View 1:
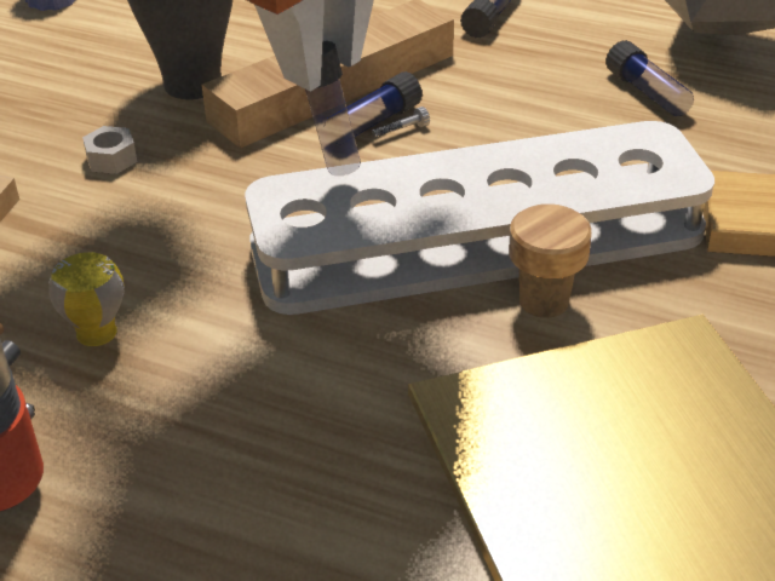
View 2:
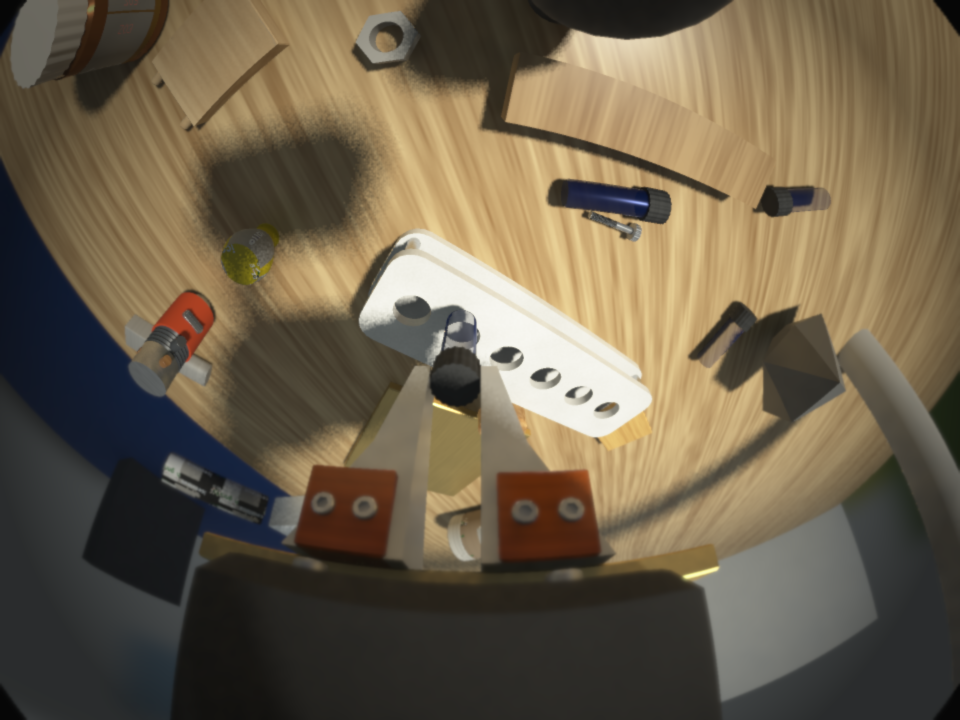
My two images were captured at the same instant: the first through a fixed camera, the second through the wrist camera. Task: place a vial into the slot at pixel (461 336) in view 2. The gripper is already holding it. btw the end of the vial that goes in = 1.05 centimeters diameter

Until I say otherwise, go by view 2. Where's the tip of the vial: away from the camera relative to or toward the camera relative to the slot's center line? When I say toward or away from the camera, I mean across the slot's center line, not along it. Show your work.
View 2: tip at (461, 322), slot at (461, 336)
View 1: tip at (344, 168), slot at (373, 202)
Let g be the gap along the axis, d the offset away from view 2's camera, and s the offset to the right in view 2
s ≈ -0.1 mm
In view 2 it looks -4.7 mm out along the axis: 0.65 g + 0.76 d = -4.7
In view 1 it looks 10.4 mm out along the axis: 0.8 g - 0.43 d + 0.42 s = 10.4
Solving: g = 6.7 mm, d = -11.9 mm
=> Toward
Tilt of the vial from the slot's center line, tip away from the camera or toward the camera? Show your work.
If it were straight, the vial would be seen about 38° from end-on
It's seen about 24° from end-on
Its back end leans 38 - 24 = 14° toward the camera, so its tip points away from the camera
=> Away
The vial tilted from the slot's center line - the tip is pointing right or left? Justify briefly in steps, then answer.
Tip at (461, 322)
30 mm back along its center line: (457, 367)
If it were straight, that would be at (460, 388)
The difference has a component of 3.8 px left
At about 3.63 px/mm, that's 3.8 / 3.63 = 1.0 mm
Its back end leans asin(1.0 / 30) = 2° that way, so its tip points right
=> Right
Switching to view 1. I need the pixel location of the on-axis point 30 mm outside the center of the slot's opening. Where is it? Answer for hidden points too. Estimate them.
(371, 117)
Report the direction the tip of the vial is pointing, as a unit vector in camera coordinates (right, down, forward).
[0.21, 0.83, 0.52]
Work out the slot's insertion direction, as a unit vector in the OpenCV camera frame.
[0.01, 0.76, 0.65]
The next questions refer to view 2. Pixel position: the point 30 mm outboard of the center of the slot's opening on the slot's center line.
(461, 397)
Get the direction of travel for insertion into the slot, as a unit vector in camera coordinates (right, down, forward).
[-0.03, -0.70, 0.72]
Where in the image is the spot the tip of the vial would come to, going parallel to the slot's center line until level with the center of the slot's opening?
(461, 311)
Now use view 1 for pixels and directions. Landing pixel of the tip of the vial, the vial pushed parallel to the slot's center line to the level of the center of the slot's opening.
(345, 186)
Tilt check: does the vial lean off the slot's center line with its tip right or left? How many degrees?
Right, 11 deg
